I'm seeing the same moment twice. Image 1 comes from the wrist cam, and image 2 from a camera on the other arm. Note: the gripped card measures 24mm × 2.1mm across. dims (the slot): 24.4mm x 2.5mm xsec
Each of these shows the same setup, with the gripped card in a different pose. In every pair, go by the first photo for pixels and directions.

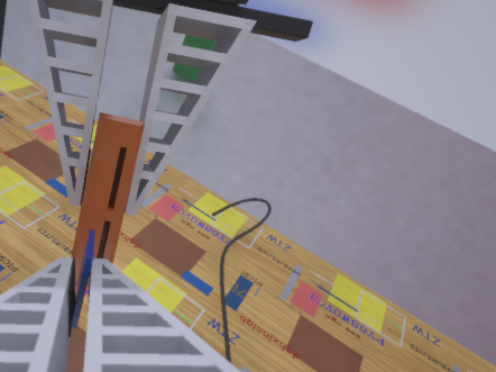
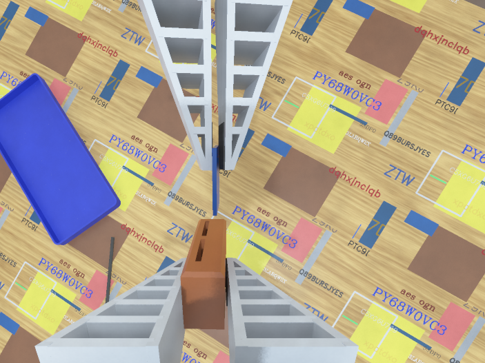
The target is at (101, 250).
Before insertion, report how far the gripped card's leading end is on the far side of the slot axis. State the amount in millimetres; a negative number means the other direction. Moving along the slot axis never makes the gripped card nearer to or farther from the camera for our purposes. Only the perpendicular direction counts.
0.9
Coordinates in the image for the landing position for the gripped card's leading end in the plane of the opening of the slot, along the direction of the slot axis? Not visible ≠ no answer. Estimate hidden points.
(86, 251)

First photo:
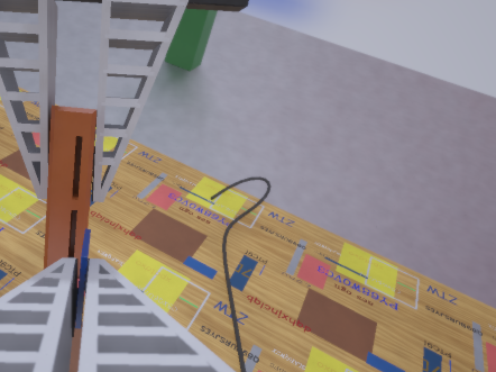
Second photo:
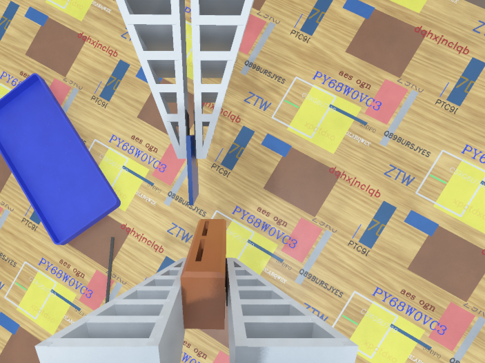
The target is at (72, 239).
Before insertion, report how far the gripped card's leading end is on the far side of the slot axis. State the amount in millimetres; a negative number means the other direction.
2.3
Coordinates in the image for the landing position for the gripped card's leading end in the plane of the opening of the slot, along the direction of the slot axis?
(86, 247)

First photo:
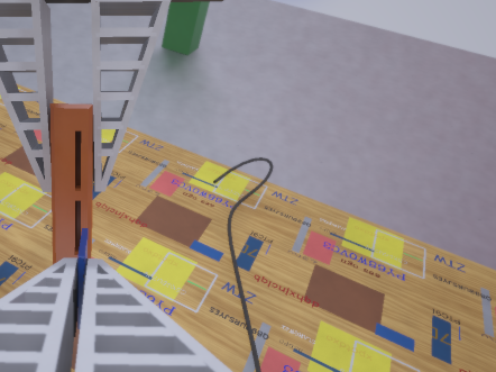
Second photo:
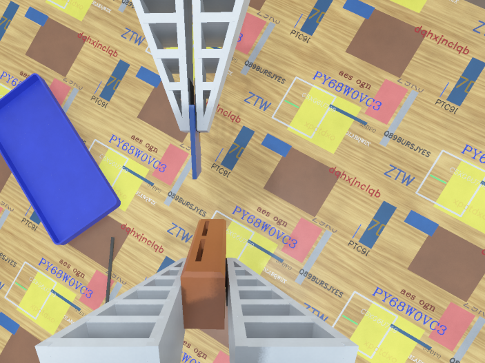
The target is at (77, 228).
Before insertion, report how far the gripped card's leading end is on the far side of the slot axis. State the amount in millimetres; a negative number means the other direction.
3.2
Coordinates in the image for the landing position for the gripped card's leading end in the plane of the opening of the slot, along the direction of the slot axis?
(87, 237)

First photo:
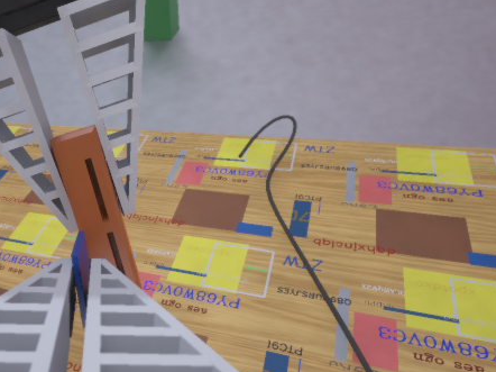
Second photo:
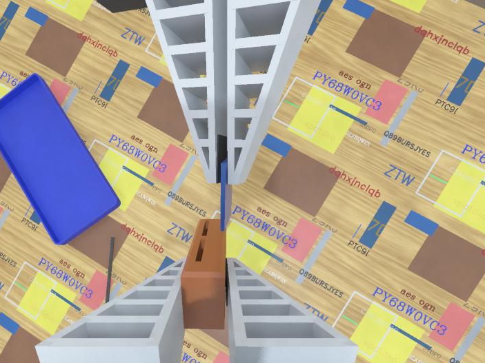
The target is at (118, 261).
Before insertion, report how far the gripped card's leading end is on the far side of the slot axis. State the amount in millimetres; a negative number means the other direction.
-1.7
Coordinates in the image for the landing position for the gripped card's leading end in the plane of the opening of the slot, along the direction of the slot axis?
(86, 257)

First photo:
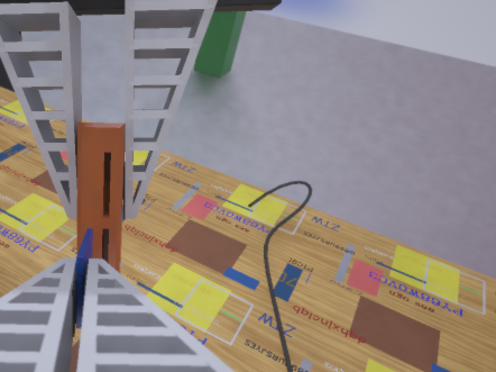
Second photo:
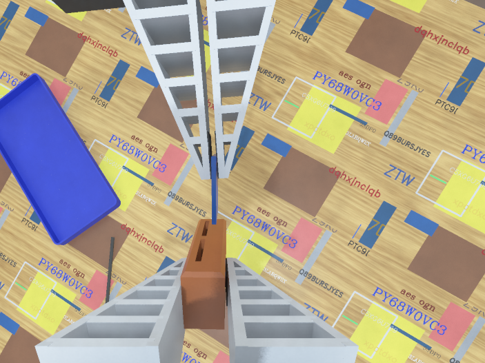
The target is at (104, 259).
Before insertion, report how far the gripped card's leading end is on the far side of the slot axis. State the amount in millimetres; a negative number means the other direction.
-0.5
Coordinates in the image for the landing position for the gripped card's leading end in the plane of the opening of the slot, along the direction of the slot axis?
(91, 254)

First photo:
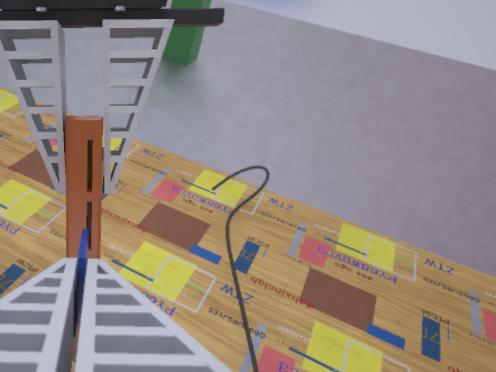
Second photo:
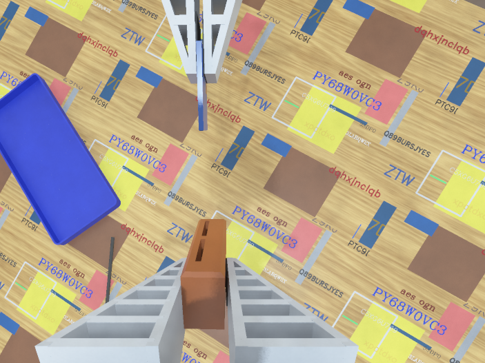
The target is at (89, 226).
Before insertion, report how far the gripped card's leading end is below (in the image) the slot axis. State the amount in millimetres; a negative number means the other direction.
0.0
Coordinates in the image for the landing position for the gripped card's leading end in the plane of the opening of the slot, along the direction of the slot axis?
(89, 226)
